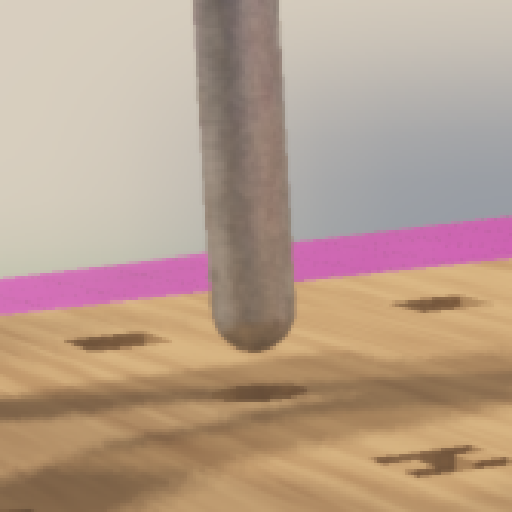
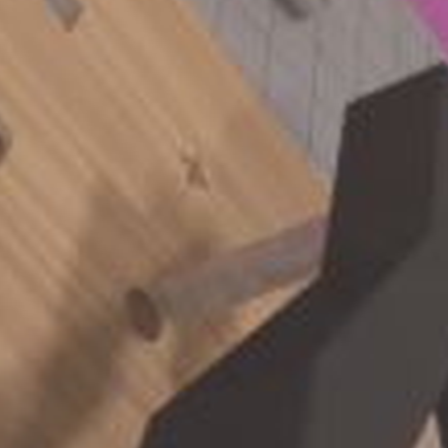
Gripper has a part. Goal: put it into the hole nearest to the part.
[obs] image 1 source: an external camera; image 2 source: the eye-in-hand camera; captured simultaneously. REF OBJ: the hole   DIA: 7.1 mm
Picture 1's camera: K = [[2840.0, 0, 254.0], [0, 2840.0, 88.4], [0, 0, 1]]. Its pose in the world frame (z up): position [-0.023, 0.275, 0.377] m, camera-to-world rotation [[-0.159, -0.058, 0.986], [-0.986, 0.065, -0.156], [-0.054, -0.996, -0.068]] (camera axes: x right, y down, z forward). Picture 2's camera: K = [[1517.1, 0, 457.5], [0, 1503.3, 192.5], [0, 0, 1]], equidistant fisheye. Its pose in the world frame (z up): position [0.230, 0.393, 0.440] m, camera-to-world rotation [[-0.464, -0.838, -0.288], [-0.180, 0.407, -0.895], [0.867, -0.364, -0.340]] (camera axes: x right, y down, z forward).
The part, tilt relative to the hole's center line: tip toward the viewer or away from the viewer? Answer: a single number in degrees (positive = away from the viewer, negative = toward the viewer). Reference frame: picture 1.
+1
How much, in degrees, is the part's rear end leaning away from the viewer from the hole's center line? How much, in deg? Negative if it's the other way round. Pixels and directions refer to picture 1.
-1
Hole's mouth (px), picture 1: [259, 393]
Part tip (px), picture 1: [255, 350]
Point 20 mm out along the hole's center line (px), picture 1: [244, 124]
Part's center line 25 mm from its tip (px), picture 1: [236, 13]
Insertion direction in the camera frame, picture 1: [0.05, 1.00, 0.07]
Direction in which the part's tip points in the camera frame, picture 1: [0.06, 0.99, 0.09]
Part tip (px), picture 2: [163, 306]
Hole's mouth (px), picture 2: [143, 314]
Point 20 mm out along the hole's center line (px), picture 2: [277, 258]
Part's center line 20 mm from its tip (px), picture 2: [301, 252]
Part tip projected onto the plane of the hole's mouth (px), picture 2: [143, 314]
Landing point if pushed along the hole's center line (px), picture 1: [258, 393]
